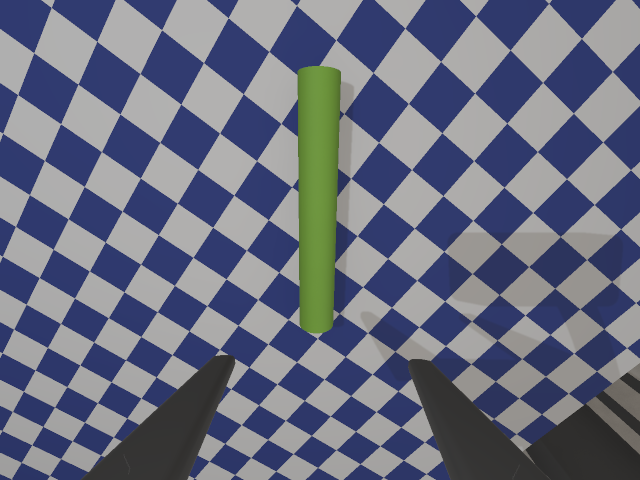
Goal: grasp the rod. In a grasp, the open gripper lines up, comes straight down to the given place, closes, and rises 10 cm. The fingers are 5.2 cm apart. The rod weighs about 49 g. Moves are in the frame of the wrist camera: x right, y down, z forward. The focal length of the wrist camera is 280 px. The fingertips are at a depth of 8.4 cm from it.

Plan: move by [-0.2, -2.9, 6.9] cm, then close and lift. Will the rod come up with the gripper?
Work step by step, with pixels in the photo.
Open fingertips: [269, 252] and [364, 254]
Their height above the table: 2.5 cm
Way in: clear.
Between the pads: nothing. They close 0.4 cm short of it.
Answer: No

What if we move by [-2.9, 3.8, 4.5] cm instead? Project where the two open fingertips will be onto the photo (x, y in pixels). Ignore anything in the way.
[201, 401] and [314, 404]

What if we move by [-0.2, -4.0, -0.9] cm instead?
[218, 227] and [411, 230]

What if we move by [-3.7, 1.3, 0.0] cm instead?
[112, 403] and [285, 407]

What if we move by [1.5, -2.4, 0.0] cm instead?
[284, 280] and [458, 283]

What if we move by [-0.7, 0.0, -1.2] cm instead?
[194, 381] and [397, 386]

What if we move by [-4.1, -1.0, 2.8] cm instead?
[154, 306] and [284, 309]
